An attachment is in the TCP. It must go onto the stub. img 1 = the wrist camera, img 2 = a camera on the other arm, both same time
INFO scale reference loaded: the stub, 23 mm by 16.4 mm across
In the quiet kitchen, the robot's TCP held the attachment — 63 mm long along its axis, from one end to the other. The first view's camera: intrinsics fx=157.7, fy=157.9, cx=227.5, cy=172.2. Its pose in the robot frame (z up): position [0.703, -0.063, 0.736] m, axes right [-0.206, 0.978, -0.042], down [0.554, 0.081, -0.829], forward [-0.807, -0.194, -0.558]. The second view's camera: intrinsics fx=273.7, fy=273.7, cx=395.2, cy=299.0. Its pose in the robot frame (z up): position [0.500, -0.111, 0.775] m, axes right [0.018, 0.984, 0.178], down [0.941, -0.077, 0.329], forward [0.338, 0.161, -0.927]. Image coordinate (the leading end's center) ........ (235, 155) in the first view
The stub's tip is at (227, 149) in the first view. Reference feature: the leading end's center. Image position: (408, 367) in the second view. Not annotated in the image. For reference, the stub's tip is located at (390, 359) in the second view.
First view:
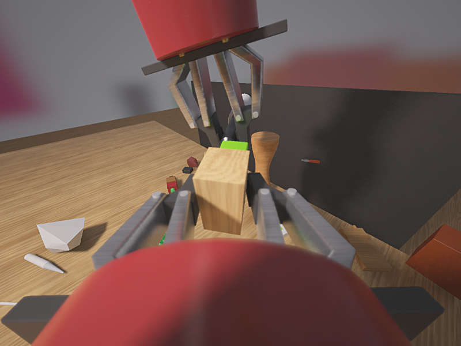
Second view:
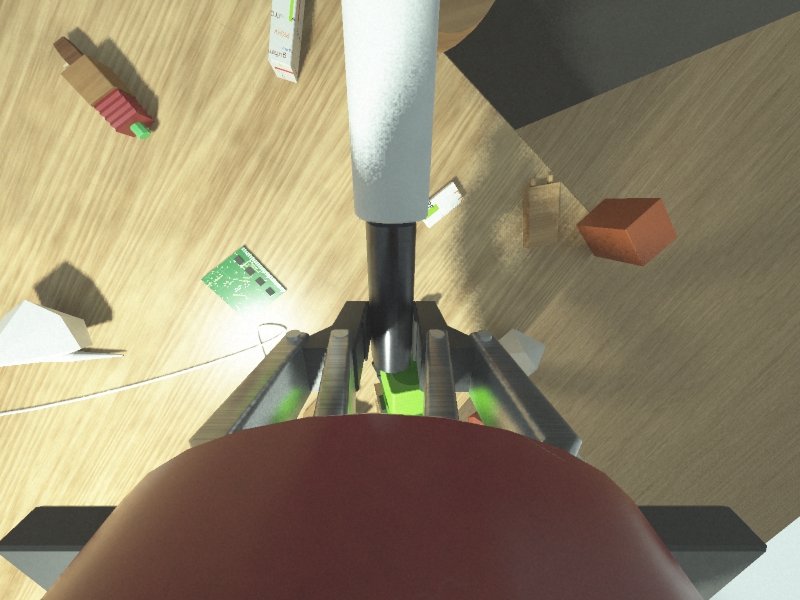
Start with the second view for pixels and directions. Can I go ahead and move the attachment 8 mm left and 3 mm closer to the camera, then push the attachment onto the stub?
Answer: Yes. It's already straight, so go ahead.
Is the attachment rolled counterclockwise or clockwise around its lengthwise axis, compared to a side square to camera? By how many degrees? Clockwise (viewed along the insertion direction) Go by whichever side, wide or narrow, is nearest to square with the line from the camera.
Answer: 16° clockwise
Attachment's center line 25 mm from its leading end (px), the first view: (230, 172)
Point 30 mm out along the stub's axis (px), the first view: (220, 168)
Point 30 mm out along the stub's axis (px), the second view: (391, 406)
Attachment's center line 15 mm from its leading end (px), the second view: (408, 391)
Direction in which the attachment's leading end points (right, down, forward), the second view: [-0.01, -0.90, -0.44]
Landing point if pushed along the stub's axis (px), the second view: (409, 354)
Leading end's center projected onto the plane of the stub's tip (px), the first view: (236, 150)
